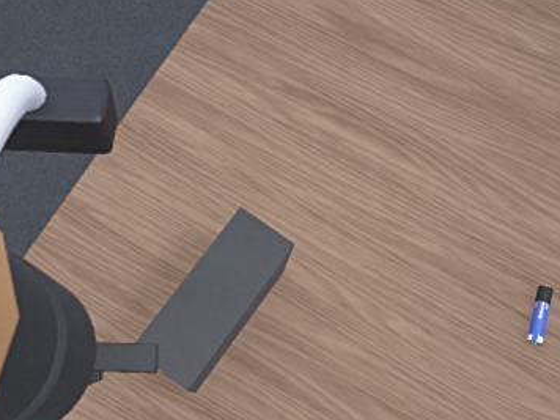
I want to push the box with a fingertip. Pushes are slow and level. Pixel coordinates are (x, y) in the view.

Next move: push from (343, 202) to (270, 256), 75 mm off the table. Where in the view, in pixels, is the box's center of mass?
(216, 305)

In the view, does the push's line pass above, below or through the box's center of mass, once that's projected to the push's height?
Through it

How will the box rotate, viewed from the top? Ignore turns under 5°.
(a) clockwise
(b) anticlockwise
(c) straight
c
